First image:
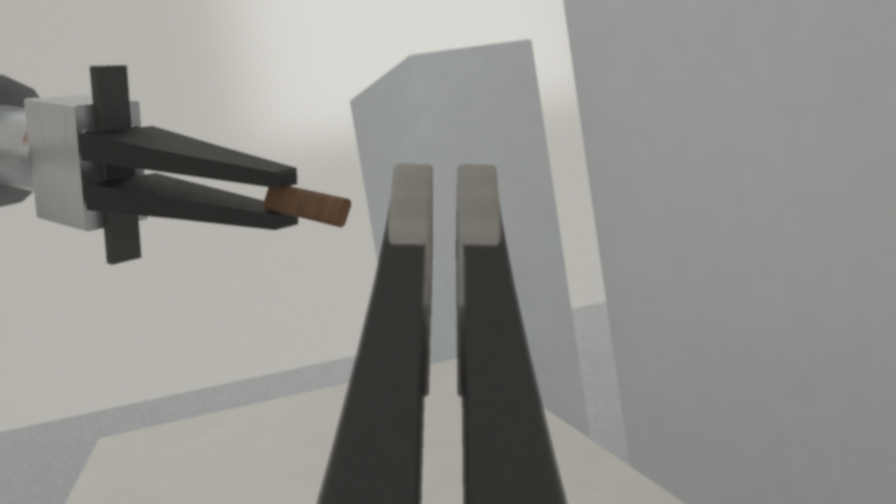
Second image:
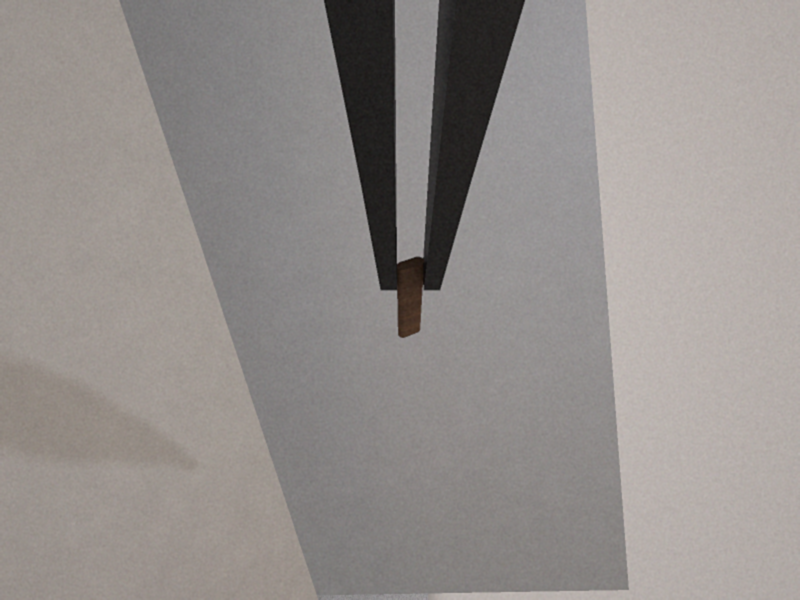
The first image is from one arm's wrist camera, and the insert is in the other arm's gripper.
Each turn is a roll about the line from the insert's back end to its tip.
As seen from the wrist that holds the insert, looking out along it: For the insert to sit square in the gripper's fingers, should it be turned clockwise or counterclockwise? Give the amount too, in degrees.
25.4 degrees clockwise
